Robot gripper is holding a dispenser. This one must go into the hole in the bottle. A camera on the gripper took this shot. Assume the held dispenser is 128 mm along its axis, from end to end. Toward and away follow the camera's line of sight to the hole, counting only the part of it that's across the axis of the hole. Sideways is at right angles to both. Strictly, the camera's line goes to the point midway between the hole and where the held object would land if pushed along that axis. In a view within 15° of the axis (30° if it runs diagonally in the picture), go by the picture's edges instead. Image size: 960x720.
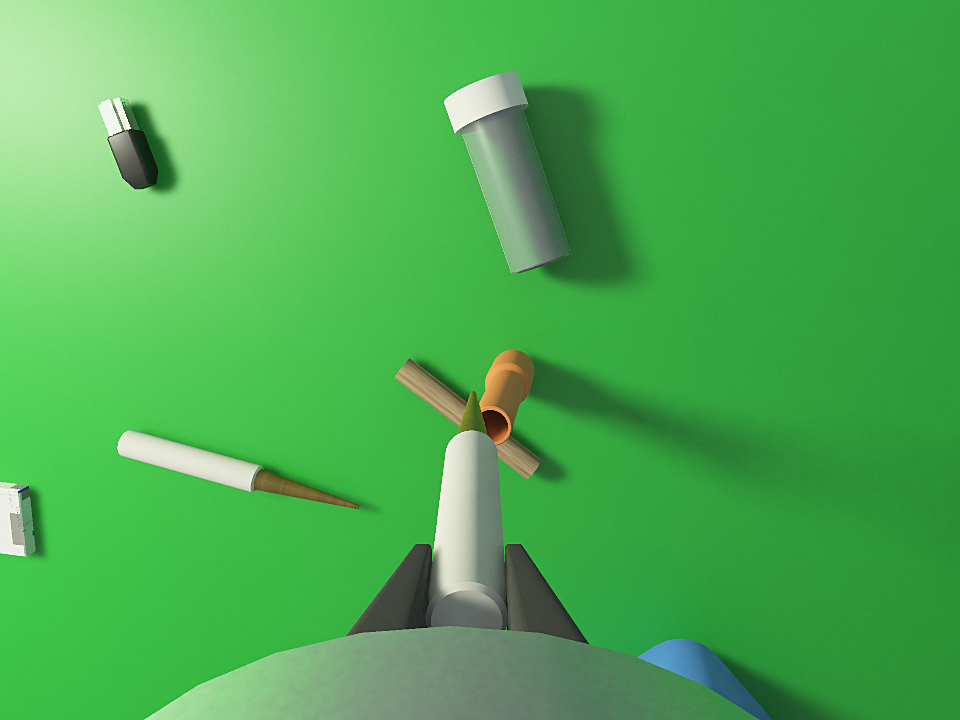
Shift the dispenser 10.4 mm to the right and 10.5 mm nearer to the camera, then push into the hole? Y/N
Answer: No. That move goes the wrong way. Tilt the dispenser's back end 8 degrees to the left, pivoting on its tip. Move the dispenser 10.4 mm to the right and 10.5 mm further from the camera. Then push it straight in.
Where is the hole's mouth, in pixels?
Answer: (491, 426)
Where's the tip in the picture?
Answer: (473, 394)
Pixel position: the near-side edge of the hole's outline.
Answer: (498, 411)
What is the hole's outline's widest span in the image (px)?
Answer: 34
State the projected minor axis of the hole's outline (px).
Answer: 32
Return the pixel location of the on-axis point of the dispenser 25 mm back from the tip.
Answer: (472, 418)
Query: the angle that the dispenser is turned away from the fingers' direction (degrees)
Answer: 0
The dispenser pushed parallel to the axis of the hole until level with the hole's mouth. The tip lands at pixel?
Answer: (476, 388)
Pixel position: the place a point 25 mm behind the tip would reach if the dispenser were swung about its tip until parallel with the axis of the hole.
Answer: (461, 415)
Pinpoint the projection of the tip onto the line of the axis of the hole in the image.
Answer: (488, 433)
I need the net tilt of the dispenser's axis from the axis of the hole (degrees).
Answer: 8
